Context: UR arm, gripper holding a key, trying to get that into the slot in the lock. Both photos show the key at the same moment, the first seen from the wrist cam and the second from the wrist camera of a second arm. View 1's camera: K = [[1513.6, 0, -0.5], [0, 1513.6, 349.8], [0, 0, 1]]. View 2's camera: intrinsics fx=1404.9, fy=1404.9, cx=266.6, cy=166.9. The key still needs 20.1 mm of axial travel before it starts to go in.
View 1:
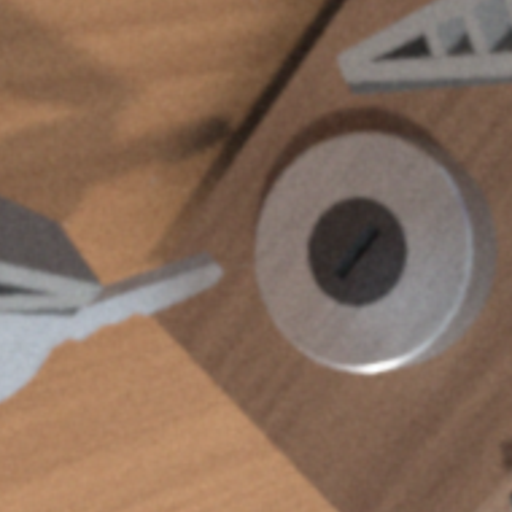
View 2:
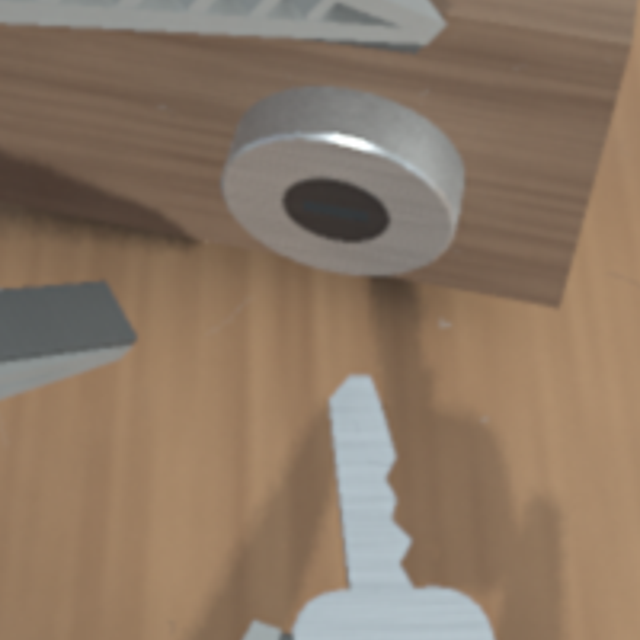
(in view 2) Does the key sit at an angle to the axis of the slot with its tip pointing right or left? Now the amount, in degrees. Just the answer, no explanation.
18° left
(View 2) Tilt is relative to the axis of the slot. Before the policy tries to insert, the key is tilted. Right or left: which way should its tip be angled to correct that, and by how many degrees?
Right, 18 degrees
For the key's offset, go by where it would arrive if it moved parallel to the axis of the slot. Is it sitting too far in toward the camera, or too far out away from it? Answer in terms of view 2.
Too far out away from it
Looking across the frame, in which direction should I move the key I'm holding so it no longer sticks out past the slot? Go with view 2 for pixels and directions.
To the left.
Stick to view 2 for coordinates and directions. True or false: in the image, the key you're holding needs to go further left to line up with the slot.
True
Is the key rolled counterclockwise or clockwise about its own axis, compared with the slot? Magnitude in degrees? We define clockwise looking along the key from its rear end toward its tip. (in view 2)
8° clockwise
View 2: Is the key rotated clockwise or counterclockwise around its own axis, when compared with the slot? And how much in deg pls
8° clockwise
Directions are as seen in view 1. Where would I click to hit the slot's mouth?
(356, 251)
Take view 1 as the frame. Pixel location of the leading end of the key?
(214, 272)
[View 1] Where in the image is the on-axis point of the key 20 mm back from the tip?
(91, 314)
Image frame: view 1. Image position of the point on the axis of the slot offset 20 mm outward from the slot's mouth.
(275, 251)
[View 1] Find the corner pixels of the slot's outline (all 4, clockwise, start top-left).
(369, 220), (382, 232), (342, 282), (331, 271)
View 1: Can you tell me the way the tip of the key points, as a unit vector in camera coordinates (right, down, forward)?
[0.77, -0.27, 0.57]
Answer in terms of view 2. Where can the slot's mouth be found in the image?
(335, 211)
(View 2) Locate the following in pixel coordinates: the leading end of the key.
(358, 379)
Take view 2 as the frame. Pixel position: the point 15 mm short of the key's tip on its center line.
(373, 497)
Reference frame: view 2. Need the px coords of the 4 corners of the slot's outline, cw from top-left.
(303, 200), (368, 212), (367, 221), (303, 210)
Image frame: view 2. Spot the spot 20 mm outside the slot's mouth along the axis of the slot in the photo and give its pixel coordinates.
(299, 347)
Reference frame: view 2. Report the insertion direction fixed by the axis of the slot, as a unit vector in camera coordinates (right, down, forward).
[0.24, -0.79, 0.56]
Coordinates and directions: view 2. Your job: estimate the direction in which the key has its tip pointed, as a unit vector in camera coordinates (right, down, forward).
[-0.07, -0.81, 0.58]
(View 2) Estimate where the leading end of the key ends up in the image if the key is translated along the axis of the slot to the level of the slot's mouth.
(390, 242)
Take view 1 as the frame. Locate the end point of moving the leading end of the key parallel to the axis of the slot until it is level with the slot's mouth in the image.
(298, 271)
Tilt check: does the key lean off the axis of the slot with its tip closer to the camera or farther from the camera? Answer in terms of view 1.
Closer
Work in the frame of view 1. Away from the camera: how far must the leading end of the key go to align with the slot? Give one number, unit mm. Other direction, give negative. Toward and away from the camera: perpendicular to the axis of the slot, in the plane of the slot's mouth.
-8.3
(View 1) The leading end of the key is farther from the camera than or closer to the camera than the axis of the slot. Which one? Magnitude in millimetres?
8.3 mm farther
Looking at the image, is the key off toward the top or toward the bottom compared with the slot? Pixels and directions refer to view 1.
It's off toward the bottom of the image.
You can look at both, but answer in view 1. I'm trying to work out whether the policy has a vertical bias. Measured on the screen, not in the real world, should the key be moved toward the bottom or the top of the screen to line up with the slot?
Top
